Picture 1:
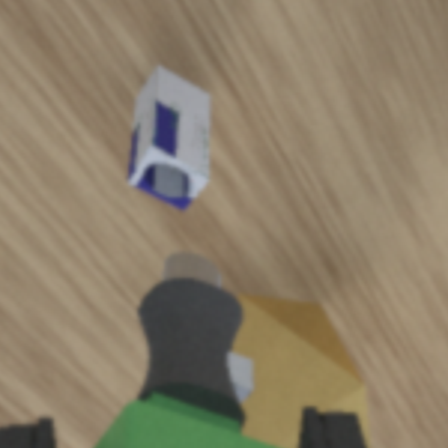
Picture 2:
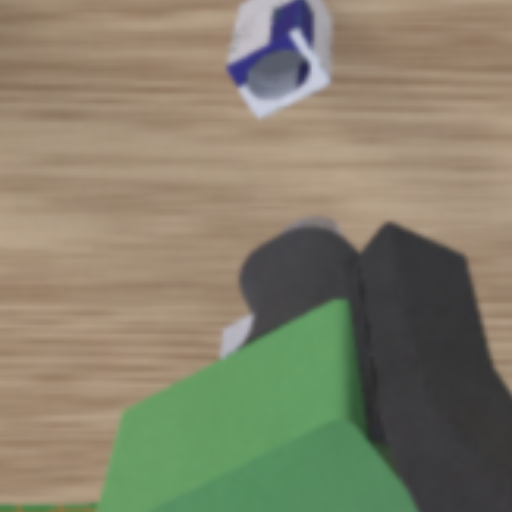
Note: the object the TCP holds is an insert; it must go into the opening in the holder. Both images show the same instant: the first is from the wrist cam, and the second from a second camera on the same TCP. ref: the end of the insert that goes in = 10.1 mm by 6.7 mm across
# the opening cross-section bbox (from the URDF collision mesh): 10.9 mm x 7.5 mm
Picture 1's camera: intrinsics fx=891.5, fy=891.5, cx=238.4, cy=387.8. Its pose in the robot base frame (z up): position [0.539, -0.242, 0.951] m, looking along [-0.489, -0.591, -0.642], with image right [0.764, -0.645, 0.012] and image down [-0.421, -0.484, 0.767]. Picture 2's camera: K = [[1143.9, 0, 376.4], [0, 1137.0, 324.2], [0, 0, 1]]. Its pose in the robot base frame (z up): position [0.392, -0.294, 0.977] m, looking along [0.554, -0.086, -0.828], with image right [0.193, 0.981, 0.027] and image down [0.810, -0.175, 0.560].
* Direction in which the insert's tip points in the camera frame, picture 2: [-0.03, -0.56, 0.83]
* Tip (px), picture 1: (192, 268)
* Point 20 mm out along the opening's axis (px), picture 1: (163, 247)
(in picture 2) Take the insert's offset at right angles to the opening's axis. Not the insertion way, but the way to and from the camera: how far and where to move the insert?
9 mm closer to the camera
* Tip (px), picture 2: (306, 239)
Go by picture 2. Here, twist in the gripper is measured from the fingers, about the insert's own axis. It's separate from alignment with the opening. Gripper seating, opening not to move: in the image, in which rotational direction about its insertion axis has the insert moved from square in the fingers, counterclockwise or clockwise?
Clockwise
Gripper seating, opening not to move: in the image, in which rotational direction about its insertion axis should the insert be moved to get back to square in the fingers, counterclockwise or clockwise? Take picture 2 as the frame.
Counterclockwise
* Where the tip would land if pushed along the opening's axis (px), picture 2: (311, 131)
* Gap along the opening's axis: 36 mm
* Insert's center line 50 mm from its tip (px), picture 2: (294, 484)
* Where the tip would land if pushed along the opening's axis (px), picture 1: (196, 142)
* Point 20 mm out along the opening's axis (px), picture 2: (272, 127)
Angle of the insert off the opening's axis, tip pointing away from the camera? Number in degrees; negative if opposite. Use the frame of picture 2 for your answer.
0
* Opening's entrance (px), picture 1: (168, 181)
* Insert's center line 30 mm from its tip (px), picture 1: (187, 407)
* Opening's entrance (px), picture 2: (278, 75)
